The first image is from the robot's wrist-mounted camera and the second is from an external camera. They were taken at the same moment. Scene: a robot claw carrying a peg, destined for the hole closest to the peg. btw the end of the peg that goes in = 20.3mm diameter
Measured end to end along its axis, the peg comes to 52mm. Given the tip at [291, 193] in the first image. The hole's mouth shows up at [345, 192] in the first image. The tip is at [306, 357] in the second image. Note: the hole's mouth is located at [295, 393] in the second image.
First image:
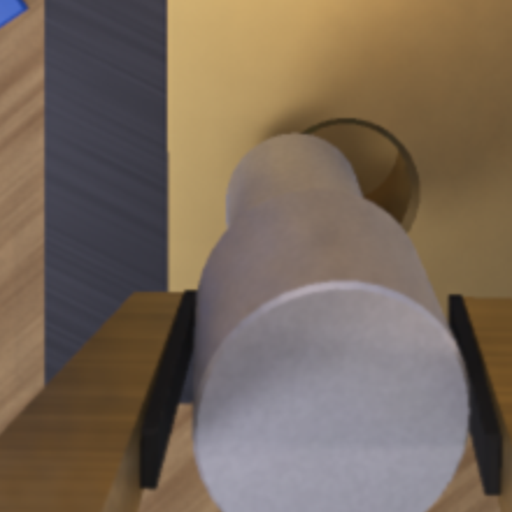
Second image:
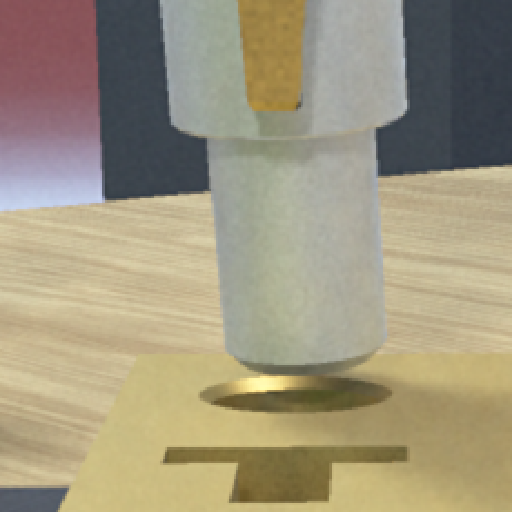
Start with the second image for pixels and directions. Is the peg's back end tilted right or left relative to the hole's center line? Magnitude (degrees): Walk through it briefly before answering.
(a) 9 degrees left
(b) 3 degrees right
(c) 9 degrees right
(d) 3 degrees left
Tip at [306, 357]
30 mm back along its center line: [289, 115]
If it were straight, that would be at [302, 111]
The difference has a component of 13.2 px left
At about 8.32 px/mm, that's 13.2 / 8.32 = 1.6 mm
Its back end leans asin(1.6 / 30) = 3° that way, so its tip points right
Answer: d
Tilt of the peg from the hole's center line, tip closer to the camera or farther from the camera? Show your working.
If it were straight, the peg would be seen about 80° from end-on
It's seen about 74° from end-on
Its back end leans 80 - 74 = 6° closer to the camera, so its tip points farther from the camera
Answer: Farther
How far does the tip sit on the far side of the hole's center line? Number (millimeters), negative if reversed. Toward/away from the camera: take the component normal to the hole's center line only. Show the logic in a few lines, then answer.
The second image: tip at [306, 357], hole at [295, 393]
The first image: tip at [291, 193], hole at [345, 192]
Let g be the gap along the axis, d the offset away from the second image's camera, and s the offset to the right in the second image
s ≈ 1.5 mm
In the second image it looks 4.5 mm out along the axis: 0.98 g + 0.19 d = 4.5
In the first image it looks -8.4 mm across the axis (right is positive): -1.0 d + 0.06 s = -8.4
Solving: g = 2.9 mm, d = 8.5 mm
Answer: 8.5
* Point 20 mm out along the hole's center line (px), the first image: [351, 250]
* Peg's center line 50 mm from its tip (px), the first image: [332, 410]
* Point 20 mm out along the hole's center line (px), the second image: [292, 228]
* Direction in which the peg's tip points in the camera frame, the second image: [0.04, 0.92, 0.39]
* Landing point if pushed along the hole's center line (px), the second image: [307, 380]
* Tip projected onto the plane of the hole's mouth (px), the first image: [291, 185]
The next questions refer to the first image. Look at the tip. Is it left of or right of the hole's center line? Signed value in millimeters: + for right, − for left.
-8.5
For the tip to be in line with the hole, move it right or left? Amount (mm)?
Right, 8.5 mm
